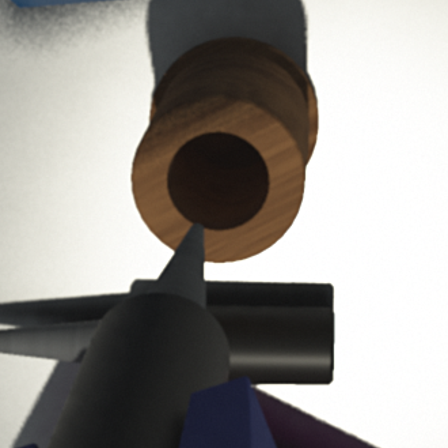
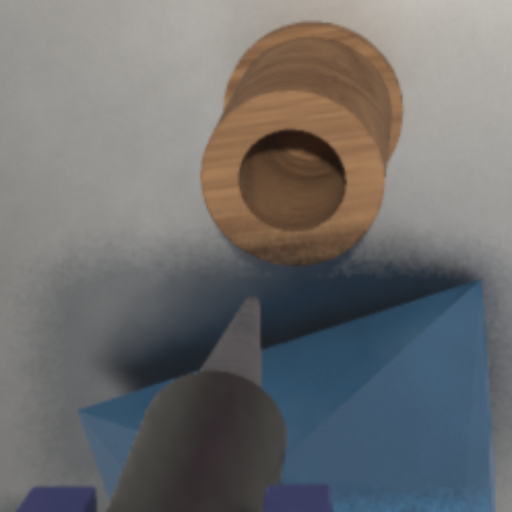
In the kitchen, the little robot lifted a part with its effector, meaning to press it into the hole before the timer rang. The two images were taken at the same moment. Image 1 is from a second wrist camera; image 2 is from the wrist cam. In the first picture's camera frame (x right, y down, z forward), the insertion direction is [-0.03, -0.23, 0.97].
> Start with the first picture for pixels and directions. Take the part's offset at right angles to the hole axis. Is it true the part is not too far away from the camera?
Yes
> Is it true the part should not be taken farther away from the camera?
No
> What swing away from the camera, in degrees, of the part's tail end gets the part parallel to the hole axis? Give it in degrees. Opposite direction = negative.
-3
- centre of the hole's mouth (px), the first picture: [218, 181]
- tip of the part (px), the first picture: [196, 230]
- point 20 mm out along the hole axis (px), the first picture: [208, 217]
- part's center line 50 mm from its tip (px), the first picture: [147, 399]
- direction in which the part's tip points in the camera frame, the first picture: [-0.02, -0.27, 0.96]
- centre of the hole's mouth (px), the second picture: [292, 181]
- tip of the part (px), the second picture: [251, 303]
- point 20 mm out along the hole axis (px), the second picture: [279, 223]
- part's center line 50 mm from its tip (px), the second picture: [201, 481]
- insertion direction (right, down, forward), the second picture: [0.00, -0.31, 0.95]
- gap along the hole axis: 40.0 mm
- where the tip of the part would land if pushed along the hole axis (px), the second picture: [282, 205]
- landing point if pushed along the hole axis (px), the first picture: [219, 155]
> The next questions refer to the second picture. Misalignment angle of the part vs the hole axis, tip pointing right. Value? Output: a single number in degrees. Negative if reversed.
-1
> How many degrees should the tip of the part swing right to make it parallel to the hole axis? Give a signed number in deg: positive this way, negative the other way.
1
